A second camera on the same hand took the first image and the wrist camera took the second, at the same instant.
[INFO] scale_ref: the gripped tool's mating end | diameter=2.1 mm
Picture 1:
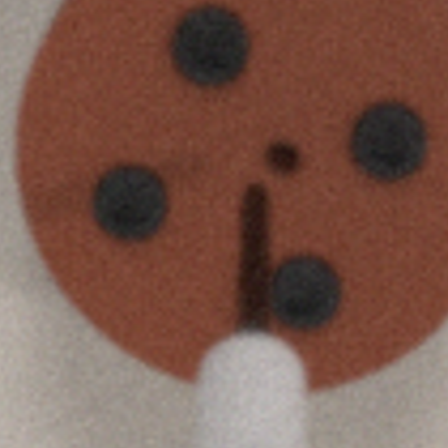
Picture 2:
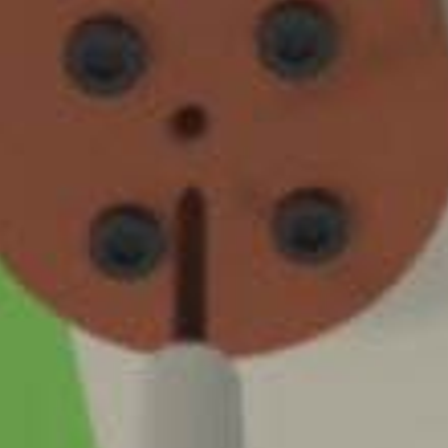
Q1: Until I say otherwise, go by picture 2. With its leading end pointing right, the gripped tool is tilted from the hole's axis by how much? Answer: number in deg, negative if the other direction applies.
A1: 1
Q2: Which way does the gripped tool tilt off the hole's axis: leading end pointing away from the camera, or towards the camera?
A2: Away
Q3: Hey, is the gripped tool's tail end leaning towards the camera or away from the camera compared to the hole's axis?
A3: Towards
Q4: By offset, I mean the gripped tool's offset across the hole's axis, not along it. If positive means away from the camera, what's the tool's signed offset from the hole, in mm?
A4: +1 mm
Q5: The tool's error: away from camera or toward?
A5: Away from the camera.
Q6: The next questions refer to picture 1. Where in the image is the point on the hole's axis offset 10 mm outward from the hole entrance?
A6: [268, 215]
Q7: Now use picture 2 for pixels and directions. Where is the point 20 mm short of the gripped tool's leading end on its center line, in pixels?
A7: [189, 314]
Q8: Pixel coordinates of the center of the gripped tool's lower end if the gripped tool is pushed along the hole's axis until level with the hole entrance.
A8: [191, 144]
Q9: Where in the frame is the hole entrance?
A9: [191, 125]
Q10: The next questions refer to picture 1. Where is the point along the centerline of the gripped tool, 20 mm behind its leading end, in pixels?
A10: [253, 307]
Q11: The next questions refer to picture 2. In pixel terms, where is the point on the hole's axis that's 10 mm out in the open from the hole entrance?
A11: [192, 195]
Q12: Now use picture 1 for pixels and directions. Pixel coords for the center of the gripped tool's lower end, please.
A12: [256, 182]
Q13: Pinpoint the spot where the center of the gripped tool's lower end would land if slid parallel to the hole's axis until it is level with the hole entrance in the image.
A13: [263, 152]
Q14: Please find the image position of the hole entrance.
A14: [280, 163]
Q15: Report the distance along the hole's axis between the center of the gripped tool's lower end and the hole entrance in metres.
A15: 0.006 m
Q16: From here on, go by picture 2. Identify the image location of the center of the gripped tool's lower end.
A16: [191, 185]
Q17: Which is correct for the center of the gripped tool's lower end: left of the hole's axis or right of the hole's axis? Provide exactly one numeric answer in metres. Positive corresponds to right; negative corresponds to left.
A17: 0.000
